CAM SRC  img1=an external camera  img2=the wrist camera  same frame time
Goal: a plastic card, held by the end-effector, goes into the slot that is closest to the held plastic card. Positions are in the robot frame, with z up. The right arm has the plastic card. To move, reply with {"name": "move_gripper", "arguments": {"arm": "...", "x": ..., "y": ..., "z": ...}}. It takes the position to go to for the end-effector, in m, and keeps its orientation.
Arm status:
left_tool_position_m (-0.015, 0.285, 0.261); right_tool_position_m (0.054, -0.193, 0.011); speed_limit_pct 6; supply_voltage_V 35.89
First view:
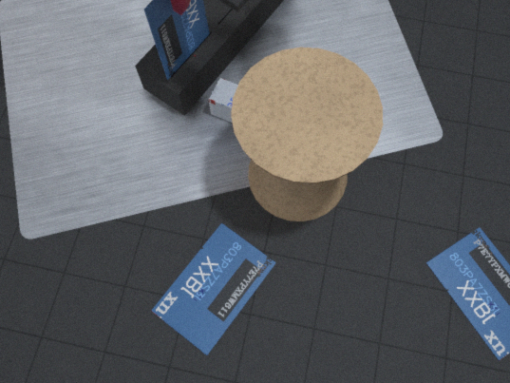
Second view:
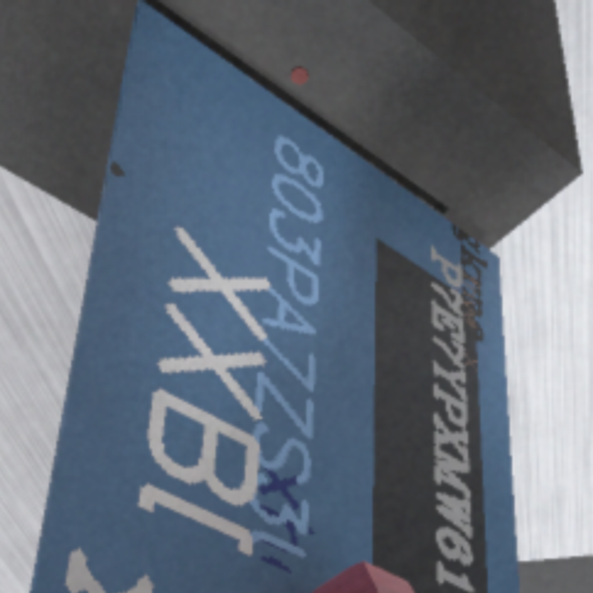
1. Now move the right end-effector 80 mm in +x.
{"name": "move_gripper", "arguments": {"arm": "right", "x": 0.134, "y": -0.193, "z": 0.011}}

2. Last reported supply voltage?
35.89 V

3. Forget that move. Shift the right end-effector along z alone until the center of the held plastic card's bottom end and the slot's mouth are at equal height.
{"name": "move_gripper", "arguments": {"arm": "right", "x": 0.054, "y": -0.193, "z": 0.004}}
